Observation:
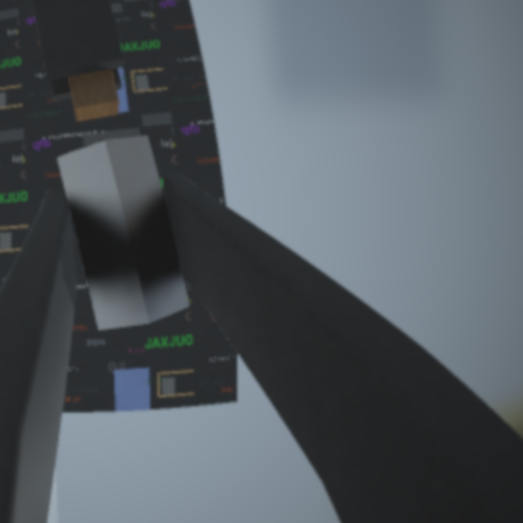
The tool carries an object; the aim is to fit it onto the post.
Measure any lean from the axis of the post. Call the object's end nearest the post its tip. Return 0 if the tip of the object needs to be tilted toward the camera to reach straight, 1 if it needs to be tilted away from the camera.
1
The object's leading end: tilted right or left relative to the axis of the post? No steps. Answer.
left
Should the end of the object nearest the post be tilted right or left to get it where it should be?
right
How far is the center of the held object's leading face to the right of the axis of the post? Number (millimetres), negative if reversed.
-1.1
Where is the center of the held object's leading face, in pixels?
[101, 151]
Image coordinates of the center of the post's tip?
[97, 111]
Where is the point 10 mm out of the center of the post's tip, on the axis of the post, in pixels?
[103, 144]
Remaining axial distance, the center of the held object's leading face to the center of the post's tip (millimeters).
12.9 mm
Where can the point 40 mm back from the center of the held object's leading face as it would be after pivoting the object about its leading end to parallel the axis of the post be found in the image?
[127, 298]
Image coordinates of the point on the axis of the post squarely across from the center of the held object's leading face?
[105, 154]
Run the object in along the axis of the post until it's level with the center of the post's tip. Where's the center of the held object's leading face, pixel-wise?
[92, 106]
